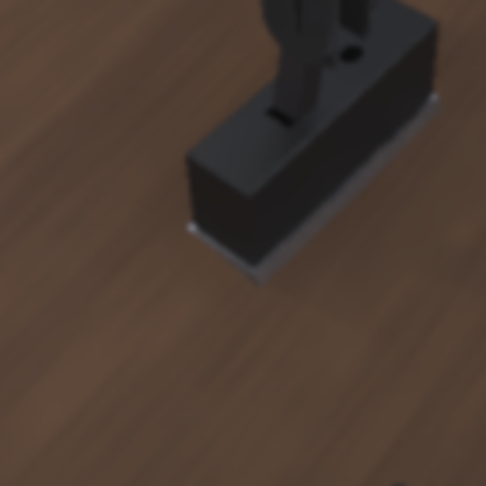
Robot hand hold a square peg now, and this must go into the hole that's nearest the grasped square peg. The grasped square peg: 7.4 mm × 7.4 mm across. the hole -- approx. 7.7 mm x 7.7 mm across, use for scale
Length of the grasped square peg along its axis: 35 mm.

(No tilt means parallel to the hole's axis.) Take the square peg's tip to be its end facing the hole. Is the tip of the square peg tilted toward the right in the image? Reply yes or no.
no
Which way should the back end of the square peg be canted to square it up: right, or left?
It should be canted left.
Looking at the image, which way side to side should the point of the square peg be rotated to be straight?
Right
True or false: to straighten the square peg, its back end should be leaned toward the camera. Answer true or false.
true
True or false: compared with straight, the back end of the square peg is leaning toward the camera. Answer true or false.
false
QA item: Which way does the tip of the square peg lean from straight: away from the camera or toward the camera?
The tip leans 10.8° toward the camera.
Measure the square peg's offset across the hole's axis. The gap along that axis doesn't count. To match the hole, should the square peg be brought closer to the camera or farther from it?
Farther
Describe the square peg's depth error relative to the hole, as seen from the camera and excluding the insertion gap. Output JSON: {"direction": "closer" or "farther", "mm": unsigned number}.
{"direction": "closer", "mm": 2.9}
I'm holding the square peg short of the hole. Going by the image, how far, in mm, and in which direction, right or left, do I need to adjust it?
1.6 mm, left
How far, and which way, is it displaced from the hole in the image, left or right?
1.6 mm right
